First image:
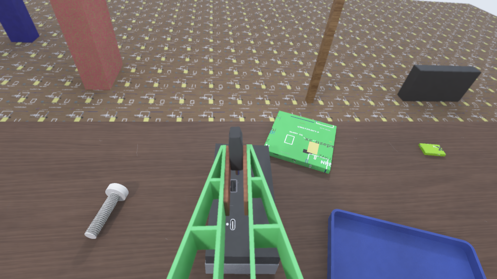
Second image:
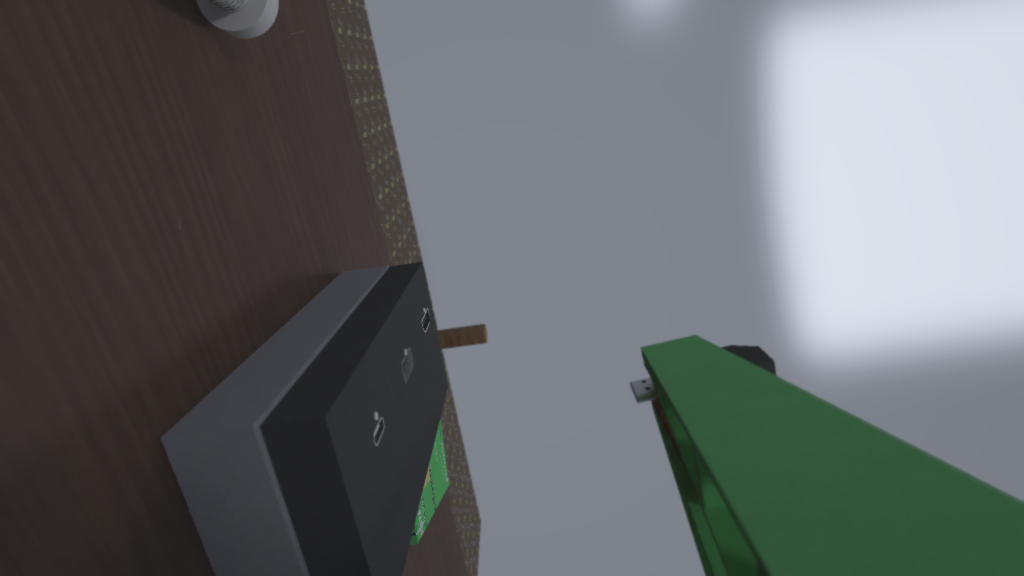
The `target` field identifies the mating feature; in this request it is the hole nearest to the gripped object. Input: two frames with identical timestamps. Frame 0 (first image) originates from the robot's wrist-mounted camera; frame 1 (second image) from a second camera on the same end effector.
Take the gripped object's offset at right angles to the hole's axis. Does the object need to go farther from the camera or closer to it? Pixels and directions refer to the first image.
Closer to the camera, by 3.4 mm.
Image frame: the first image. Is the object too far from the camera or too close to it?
Too far from the camera, by 3.4 mm.
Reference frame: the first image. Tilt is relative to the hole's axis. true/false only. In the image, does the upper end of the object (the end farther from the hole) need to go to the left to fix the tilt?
false
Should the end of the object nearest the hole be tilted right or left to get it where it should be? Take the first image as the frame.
left
